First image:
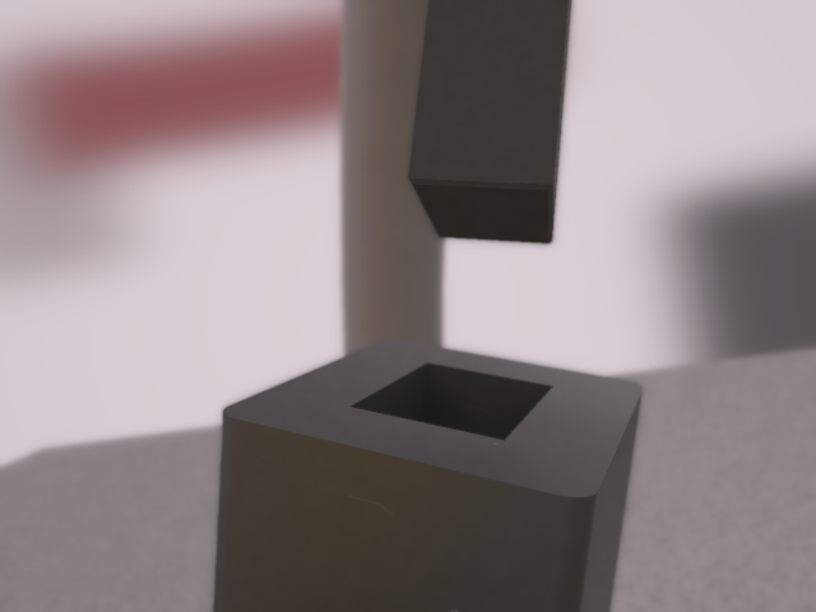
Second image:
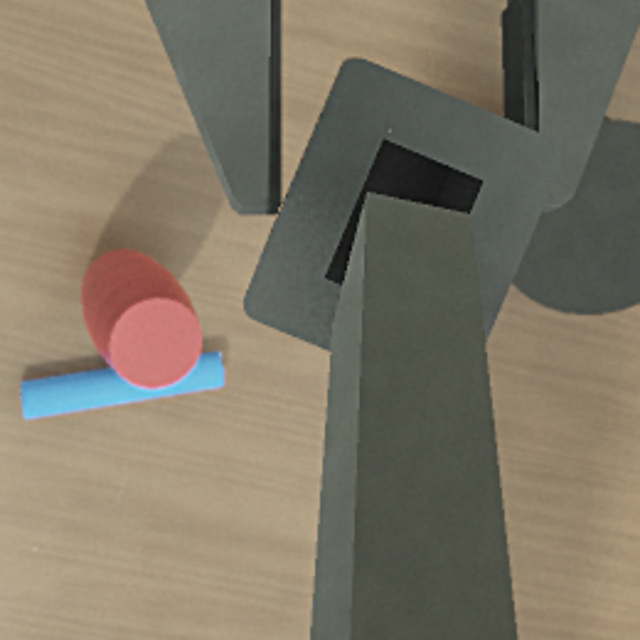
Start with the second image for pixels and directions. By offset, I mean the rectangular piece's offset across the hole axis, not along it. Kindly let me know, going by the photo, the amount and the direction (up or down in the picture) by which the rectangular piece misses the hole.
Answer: Down, 2 mm
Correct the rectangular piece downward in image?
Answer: No
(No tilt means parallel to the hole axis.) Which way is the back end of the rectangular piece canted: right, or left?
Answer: It's canted left.
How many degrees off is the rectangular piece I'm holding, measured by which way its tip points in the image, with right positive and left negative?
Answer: 2°
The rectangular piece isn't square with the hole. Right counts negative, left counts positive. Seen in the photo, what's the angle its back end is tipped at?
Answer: 2°
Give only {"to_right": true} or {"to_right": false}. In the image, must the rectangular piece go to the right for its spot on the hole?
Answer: {"to_right": true}
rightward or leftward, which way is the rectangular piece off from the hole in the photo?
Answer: leftward
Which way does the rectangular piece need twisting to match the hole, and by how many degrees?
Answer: Clockwise, 10°
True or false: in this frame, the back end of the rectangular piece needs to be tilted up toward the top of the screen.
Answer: True
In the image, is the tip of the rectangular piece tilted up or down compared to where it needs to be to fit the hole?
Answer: up
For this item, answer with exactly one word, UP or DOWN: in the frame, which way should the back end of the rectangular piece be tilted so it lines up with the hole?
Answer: UP
